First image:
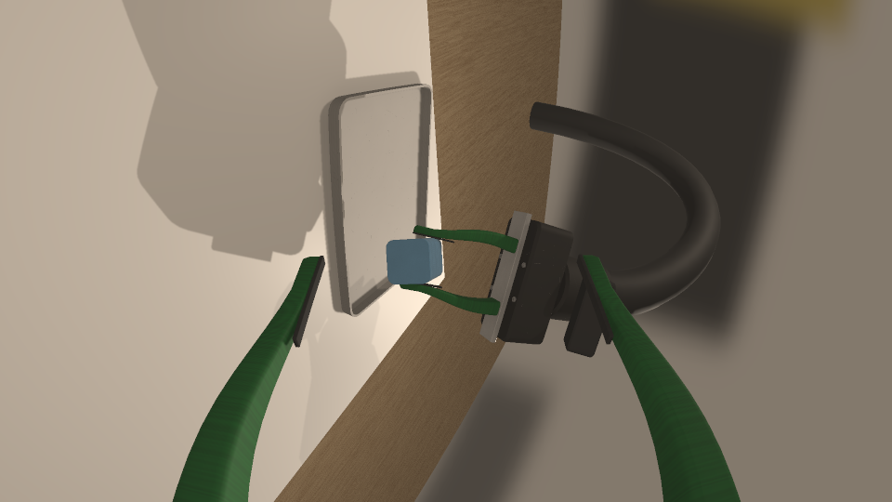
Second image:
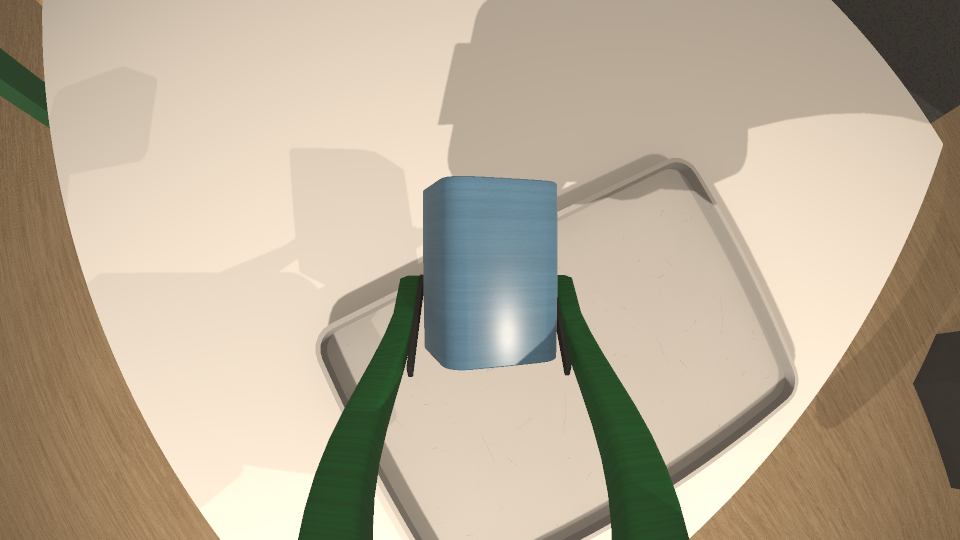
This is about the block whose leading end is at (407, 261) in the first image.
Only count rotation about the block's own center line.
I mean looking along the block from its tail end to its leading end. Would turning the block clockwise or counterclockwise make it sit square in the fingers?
Counterclockwise
